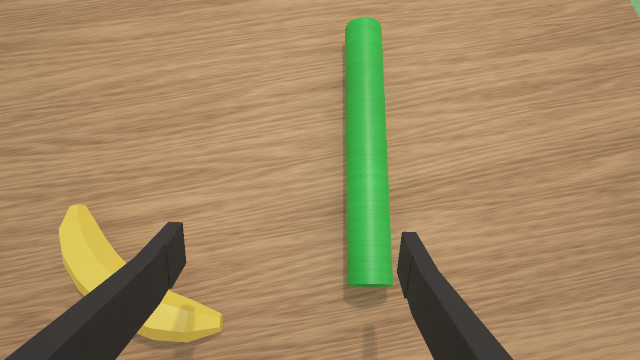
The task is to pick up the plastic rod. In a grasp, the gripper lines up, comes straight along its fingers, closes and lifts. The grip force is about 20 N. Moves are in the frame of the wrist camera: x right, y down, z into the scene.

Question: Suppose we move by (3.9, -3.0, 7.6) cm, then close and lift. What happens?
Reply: It's held firmly, and lifts cleanly.

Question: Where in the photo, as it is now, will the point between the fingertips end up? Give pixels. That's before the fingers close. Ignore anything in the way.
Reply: (363, 177)

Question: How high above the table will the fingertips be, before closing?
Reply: 1.4 cm

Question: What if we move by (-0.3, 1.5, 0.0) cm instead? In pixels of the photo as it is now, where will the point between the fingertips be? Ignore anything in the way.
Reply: (284, 282)

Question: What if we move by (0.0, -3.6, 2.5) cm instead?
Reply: (295, 165)

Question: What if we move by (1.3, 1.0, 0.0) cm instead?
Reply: (322, 271)

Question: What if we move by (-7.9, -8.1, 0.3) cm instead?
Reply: (109, 58)

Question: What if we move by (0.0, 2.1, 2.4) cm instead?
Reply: (295, 282)

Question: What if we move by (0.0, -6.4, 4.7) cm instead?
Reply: (298, 115)
